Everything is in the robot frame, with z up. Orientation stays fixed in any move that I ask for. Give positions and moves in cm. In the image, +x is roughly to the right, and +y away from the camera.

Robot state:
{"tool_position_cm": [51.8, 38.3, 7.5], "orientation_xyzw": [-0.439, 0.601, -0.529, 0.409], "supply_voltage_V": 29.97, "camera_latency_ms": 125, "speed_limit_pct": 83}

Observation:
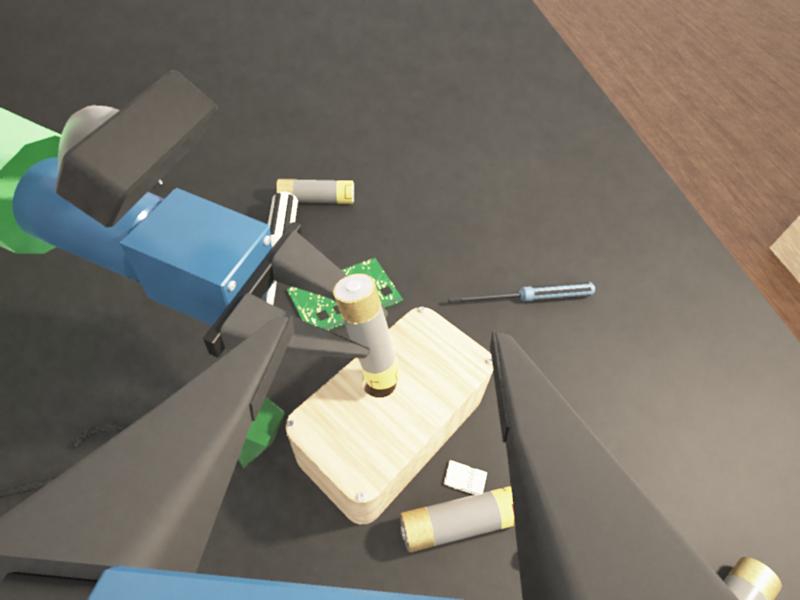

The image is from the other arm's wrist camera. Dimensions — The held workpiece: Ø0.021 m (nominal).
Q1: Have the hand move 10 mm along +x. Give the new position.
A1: [52.8, 38.3, 7.5]

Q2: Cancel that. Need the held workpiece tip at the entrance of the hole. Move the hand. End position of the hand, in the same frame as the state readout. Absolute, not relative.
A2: [51.6, 38.4, 6.4]
